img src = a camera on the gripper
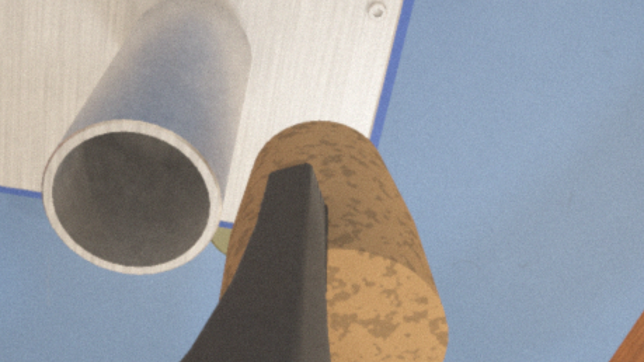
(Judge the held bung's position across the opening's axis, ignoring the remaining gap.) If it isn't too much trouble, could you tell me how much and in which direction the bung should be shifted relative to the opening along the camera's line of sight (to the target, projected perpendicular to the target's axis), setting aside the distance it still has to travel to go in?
14.7 mm away from the camera
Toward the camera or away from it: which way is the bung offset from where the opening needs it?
Toward
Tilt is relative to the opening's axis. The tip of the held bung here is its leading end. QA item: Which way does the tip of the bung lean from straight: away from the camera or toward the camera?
The tip leans 1.7° toward the camera.
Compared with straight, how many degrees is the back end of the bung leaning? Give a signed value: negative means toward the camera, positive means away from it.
+1.7°
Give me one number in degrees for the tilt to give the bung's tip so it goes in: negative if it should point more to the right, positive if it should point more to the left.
-2.7°
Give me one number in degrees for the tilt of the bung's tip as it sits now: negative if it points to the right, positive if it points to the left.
+2.7°
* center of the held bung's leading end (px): (318, 180)
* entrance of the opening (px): (131, 202)
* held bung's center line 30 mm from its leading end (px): (328, 309)
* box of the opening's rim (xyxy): [52, 131, 210, 267]
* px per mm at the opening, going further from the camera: 5.3
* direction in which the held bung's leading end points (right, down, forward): [-0.06, -0.49, 0.87]
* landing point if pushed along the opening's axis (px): (318, 158)
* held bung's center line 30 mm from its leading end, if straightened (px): (318, 301)
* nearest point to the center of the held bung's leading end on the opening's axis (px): (122, 225)
